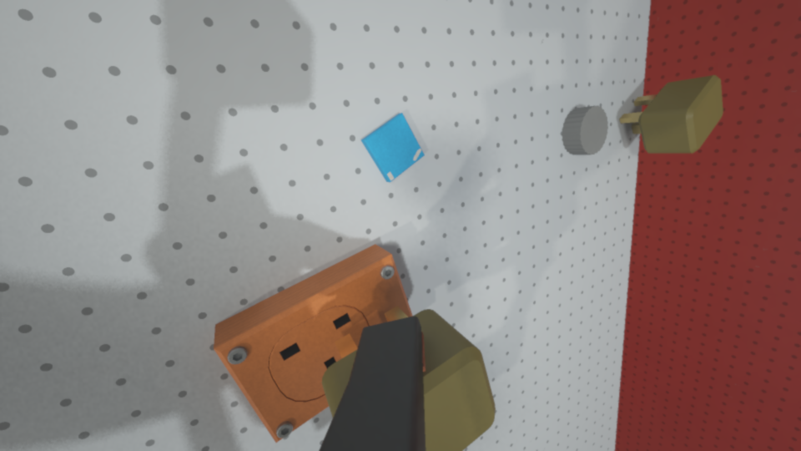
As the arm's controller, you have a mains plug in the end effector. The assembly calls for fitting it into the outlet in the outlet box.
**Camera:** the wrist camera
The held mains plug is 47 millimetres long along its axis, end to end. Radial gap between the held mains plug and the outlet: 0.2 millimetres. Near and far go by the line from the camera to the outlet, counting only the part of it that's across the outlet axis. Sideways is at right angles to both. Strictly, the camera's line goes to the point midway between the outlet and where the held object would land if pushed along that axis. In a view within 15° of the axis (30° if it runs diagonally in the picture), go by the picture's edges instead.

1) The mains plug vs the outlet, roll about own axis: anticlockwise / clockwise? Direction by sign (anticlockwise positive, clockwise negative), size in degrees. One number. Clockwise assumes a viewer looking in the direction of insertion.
0
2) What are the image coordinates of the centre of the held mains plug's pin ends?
[375, 344]
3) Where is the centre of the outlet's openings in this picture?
[325, 353]
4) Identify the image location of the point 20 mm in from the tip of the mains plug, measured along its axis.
[395, 374]
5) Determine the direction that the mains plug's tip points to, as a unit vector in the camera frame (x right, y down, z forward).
[-0.46, -0.20, 0.87]
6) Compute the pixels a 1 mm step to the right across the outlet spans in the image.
2.7
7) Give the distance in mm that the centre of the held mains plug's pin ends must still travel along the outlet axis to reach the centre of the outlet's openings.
7.9 mm
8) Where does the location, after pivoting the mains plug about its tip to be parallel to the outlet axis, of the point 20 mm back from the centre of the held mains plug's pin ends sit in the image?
[397, 372]
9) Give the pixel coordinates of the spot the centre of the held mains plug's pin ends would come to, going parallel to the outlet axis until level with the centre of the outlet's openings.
[368, 334]
